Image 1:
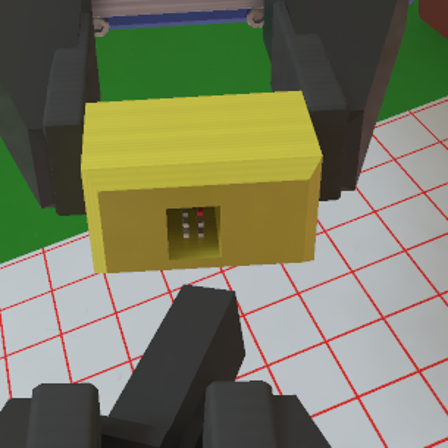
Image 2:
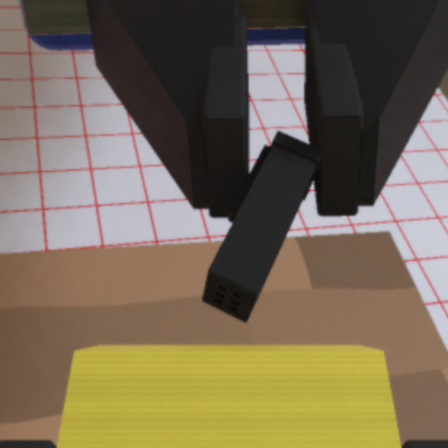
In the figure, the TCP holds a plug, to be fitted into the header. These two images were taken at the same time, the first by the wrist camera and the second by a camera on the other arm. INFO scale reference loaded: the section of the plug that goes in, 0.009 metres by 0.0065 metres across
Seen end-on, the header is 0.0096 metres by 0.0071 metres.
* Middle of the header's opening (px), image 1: [194, 233]
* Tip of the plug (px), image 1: [215, 317]
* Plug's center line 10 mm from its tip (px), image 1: [185, 379]
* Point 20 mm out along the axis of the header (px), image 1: [207, 370]
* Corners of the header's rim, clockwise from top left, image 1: [165, 208], [220, 205], [220, 257], [168, 260]
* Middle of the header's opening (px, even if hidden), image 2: [241, 390]
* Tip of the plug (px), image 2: [227, 298]
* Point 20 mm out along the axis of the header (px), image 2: [239, 249]
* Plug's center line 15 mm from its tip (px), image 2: [272, 205]
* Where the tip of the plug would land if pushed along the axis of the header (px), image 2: [227, 394]
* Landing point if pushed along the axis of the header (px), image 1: [205, 236]
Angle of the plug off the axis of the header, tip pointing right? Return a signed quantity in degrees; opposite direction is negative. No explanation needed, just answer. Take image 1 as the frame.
24
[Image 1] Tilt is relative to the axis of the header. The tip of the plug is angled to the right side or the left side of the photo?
It is angled to the right side.
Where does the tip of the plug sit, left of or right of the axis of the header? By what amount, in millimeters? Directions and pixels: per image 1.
Right, 1.5 mm
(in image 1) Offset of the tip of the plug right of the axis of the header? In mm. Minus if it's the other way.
1.5
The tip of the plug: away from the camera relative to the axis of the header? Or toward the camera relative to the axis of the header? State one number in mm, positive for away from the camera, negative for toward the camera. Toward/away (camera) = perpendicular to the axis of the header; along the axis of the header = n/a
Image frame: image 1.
0.7
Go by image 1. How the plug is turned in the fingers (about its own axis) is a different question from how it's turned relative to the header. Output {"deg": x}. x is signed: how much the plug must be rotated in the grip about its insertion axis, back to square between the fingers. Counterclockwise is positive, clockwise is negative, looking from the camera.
{"deg": -10}
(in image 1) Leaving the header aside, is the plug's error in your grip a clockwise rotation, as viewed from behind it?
No
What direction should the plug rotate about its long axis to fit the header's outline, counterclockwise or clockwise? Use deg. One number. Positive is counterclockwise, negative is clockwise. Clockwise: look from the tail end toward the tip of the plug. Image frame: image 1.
-10
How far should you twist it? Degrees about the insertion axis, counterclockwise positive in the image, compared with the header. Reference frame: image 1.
-10
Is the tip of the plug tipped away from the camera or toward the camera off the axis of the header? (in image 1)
Away
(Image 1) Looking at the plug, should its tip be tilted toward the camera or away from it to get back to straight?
toward
